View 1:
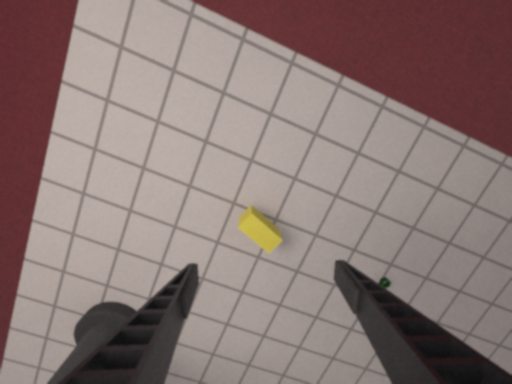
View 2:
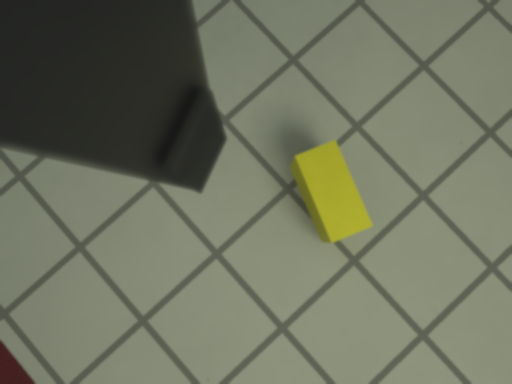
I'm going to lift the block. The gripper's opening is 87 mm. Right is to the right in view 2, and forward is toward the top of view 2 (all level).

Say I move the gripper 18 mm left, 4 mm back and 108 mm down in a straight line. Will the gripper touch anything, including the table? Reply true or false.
false
